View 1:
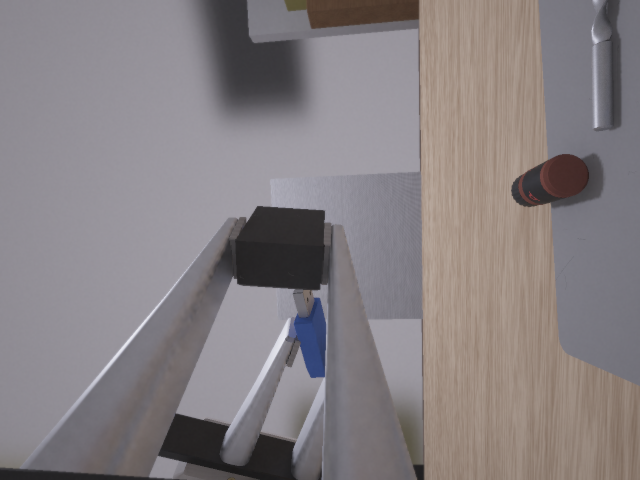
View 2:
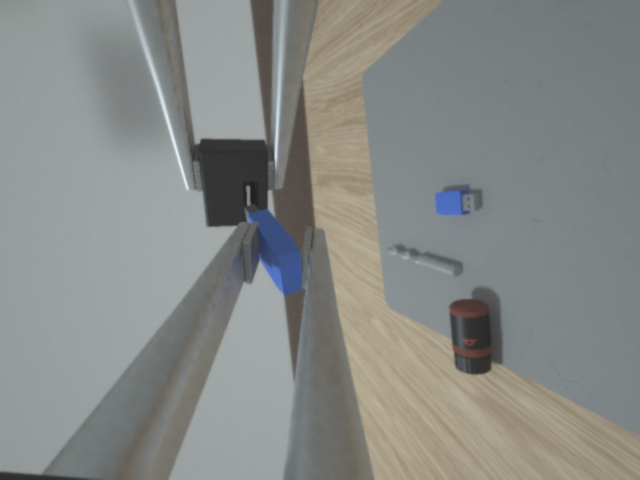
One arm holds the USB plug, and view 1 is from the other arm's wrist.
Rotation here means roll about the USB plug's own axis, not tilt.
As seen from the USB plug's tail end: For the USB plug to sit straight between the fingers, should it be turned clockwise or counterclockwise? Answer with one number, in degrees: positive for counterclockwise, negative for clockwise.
-8
